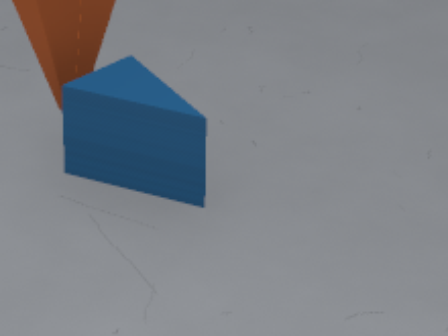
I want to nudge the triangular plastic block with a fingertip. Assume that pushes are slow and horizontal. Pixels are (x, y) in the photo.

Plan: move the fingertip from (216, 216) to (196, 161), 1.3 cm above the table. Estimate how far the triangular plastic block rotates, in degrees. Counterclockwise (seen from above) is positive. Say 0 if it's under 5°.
17

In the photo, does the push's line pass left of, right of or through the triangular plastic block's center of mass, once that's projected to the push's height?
Right of it
